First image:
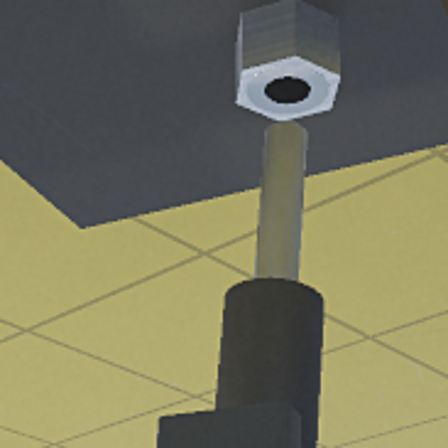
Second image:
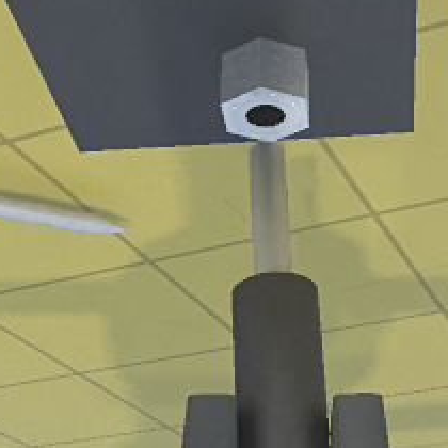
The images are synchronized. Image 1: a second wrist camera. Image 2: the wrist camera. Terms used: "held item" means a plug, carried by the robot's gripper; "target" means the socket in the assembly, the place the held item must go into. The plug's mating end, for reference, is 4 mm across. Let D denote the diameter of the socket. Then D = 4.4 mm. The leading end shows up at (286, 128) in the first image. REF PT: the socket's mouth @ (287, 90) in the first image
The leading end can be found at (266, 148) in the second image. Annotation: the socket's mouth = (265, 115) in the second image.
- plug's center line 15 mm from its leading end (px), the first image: (276, 271)
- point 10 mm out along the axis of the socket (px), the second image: (265, 195)
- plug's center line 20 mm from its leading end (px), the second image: (275, 310)
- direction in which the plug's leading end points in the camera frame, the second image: [-0.05, -0.90, 0.42]
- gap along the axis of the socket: 4.3 mm
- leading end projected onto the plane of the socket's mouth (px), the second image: (266, 115)
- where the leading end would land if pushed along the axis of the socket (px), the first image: (285, 90)

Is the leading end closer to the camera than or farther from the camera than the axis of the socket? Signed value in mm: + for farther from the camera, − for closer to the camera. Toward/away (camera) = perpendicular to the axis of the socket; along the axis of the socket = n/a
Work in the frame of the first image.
0.0

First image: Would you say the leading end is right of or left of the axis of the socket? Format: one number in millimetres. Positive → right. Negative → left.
-0.2

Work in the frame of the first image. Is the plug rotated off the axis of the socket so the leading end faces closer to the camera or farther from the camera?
farther

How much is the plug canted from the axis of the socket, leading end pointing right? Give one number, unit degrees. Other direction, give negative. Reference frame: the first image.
4.2

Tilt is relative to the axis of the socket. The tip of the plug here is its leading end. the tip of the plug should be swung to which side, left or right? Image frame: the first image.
left
